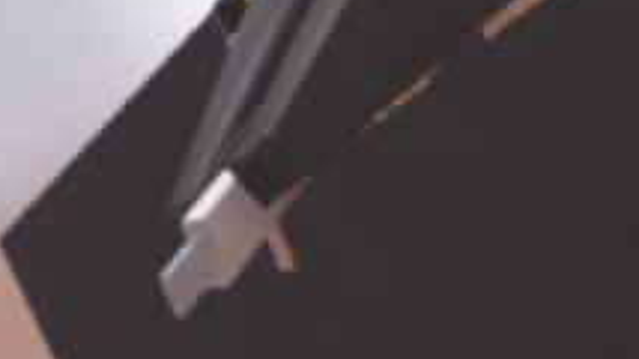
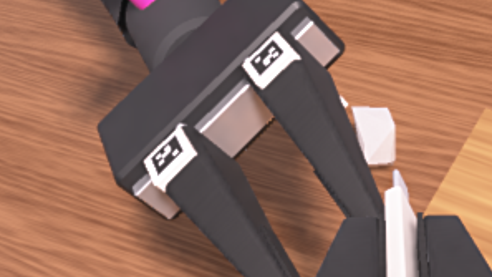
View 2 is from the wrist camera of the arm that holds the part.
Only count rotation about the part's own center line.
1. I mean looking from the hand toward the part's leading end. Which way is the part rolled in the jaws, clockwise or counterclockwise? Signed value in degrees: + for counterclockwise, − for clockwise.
23

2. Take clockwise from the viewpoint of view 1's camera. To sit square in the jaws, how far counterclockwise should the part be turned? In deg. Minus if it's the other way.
23

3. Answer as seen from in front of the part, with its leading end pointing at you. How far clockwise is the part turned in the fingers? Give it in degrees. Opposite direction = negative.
23

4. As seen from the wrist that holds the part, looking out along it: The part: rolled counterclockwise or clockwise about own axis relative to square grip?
Counterclockwise
